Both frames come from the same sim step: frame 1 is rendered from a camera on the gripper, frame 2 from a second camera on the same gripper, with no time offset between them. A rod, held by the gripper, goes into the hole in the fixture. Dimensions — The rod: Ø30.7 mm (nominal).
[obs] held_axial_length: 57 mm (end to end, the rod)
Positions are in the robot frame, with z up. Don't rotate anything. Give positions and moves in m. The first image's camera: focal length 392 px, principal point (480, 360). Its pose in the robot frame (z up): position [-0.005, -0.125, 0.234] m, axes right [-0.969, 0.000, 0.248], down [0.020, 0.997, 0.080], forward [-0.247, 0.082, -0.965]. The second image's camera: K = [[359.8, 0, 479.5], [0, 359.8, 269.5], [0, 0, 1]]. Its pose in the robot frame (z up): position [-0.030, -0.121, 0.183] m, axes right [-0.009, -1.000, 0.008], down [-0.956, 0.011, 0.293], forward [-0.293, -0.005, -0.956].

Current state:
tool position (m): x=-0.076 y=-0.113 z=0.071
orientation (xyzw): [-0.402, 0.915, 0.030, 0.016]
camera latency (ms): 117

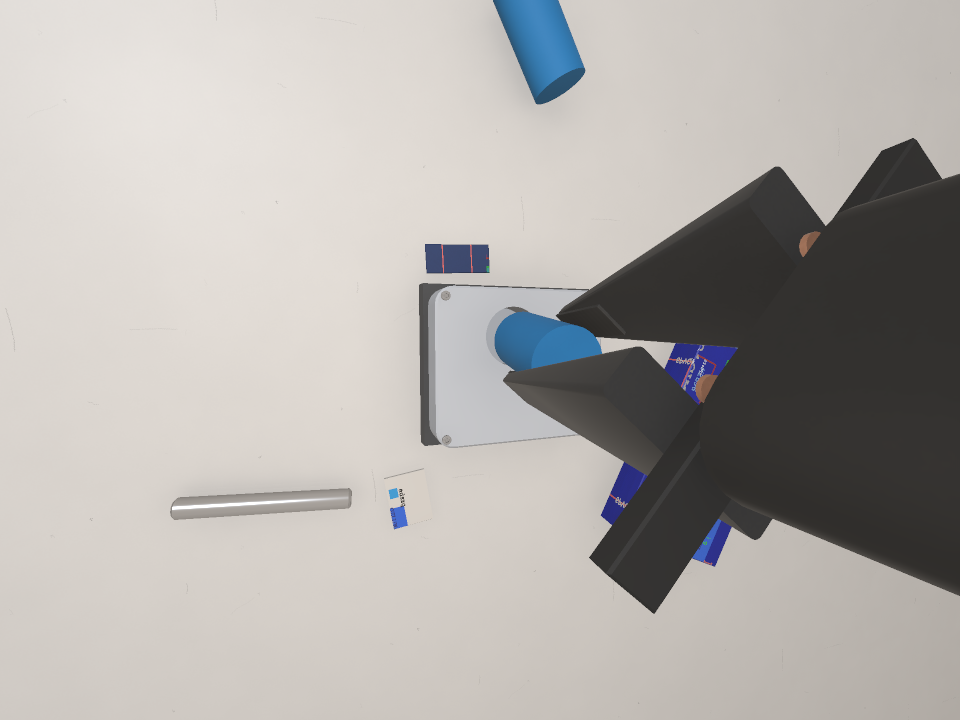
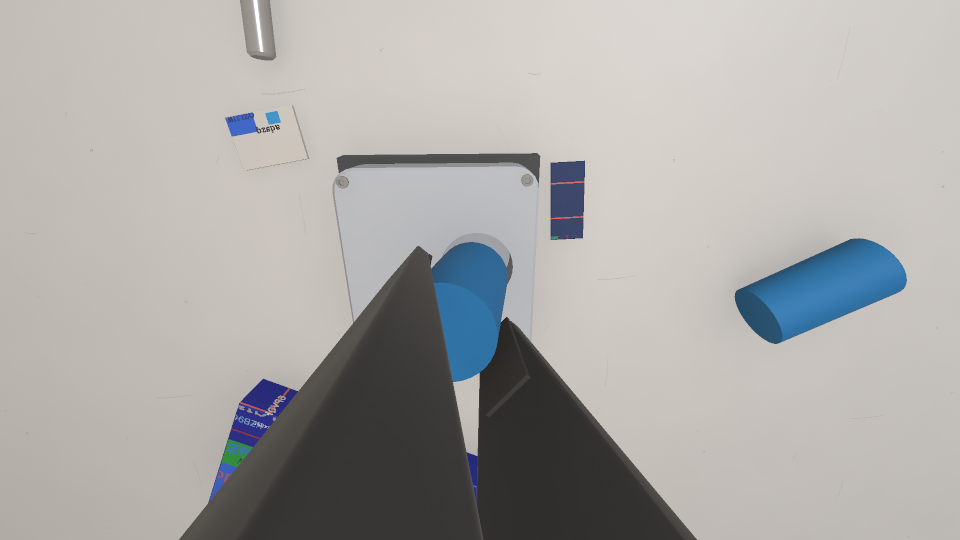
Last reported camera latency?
117 ms

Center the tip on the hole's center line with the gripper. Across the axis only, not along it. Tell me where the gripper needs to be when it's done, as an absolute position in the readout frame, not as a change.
x=-0.076 y=-0.115 z=0.071
